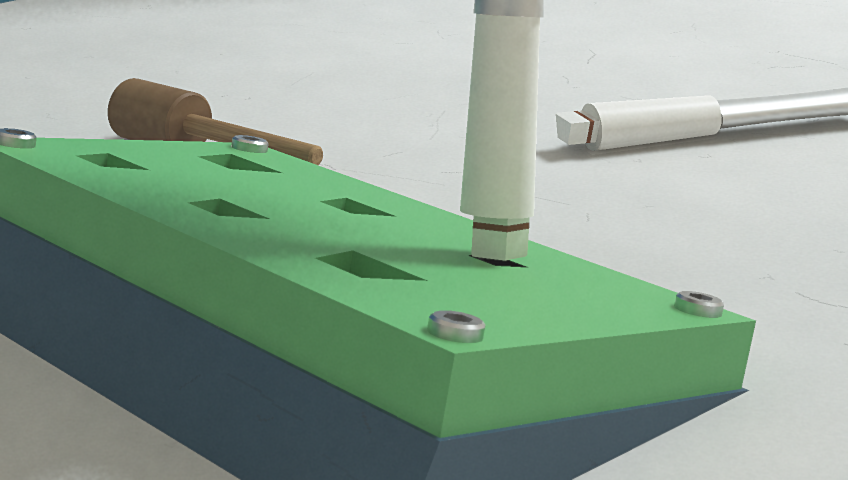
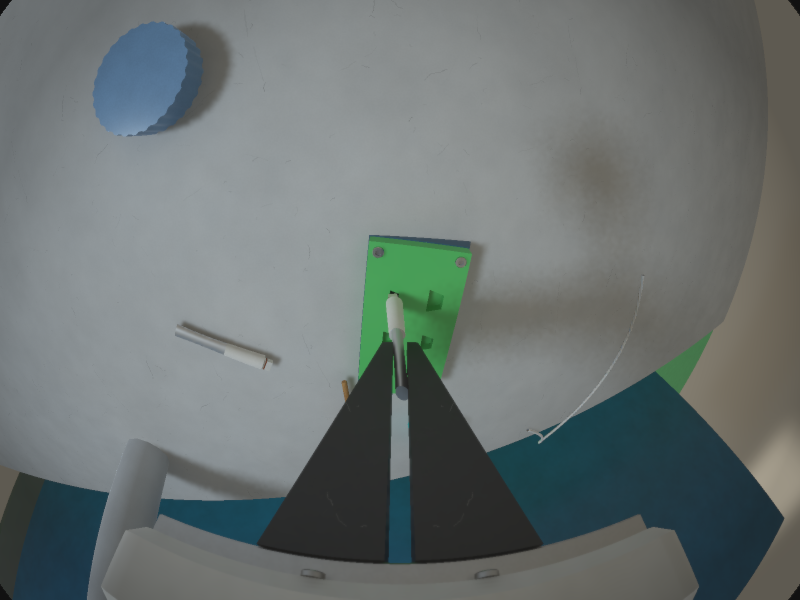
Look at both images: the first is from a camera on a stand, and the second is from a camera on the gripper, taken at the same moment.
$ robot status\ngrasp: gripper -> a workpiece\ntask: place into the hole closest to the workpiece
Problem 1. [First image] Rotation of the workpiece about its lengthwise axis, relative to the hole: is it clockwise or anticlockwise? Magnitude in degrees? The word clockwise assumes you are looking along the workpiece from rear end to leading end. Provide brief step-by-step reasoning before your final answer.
Across its leading end, its midline runs from [468, 252] to [520, 259]
Matched to the hole, that would run from [474, 251] to [515, 260]
So it's rolled about 23° anticlockwise
=> anticlockwise, 23°
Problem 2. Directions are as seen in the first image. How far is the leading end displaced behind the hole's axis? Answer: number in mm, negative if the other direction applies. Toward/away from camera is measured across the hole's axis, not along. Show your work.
The first image: leading end at [494, 255], hole at [494, 260]
The second image: leading end at [393, 298], hole at [393, 297]
Let g be the gap along the axis, d the offset away from the first image's camera, and s the offset to the right in the first image
s ≈ -0.1 mm
In the first image it looks 0.6 mm out along the axis: 0.98 g + 0.21 d = 0.6
In the second image it looks 0.0 mm across the axis (right is positive): -0.82 d - 0.58 s = 0.0
Solving: g = 0.6 mm, d = 0.1 mm
=> 0.1
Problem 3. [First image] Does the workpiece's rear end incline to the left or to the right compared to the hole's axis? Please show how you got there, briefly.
Leading end at [494, 255]
30 mm back along its center line: [506, 36]
If it were straight, that would be at [533, 39]
The difference has a component of 26.7 px to the left
At about 7.49 px/mm, that's 26.7 / 7.49 = 3.6 mm
Its rear end leans asin(3.6 / 30) = 7° that way, so its leading end points to the right
=> left
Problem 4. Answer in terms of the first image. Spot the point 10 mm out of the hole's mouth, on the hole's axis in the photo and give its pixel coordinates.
[507, 189]
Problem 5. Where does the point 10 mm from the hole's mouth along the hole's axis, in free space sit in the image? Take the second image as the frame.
[393, 305]
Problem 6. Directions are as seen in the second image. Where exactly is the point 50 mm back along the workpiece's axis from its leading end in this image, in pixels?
[399, 360]
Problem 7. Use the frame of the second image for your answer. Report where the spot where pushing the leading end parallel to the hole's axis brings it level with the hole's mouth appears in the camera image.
[393, 297]
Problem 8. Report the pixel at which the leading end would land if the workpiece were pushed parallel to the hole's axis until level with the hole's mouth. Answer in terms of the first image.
[493, 259]
